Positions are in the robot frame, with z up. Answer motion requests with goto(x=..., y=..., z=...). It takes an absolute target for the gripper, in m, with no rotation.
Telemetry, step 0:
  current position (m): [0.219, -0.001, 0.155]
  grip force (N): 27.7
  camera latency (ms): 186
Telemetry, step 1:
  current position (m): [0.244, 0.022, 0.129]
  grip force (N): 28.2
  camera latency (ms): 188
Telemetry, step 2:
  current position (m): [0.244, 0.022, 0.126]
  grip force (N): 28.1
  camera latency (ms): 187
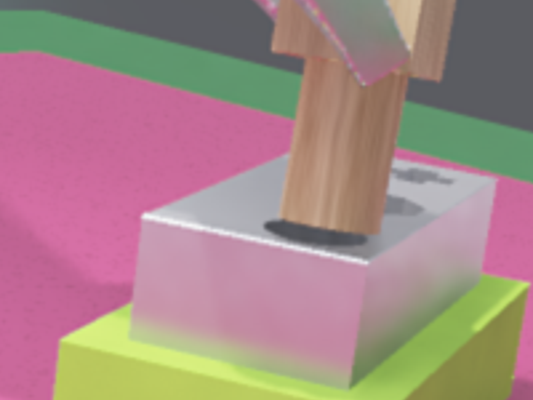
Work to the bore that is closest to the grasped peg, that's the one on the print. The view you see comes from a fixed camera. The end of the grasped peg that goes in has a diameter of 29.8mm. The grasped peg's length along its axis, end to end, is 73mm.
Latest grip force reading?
28.1 N
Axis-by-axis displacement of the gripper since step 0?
[0.025, 0.023, -0.029]
